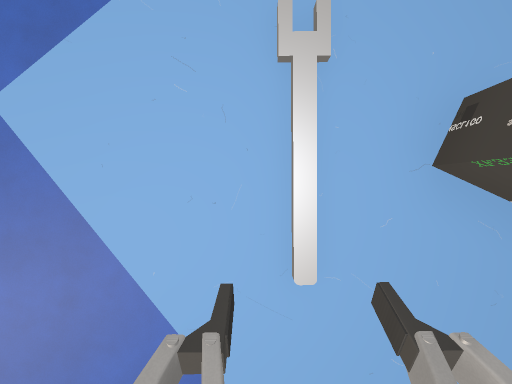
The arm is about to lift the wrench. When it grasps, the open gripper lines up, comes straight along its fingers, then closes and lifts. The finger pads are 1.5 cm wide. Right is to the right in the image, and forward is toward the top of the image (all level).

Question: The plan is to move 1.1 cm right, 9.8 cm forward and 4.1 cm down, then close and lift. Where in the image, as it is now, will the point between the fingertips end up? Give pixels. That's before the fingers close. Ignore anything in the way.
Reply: (309, 123)

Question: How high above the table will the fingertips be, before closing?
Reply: 0.8 cm

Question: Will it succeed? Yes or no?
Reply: Yes

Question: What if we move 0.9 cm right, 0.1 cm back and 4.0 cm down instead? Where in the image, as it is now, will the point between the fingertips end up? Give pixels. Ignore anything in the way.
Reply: (305, 268)
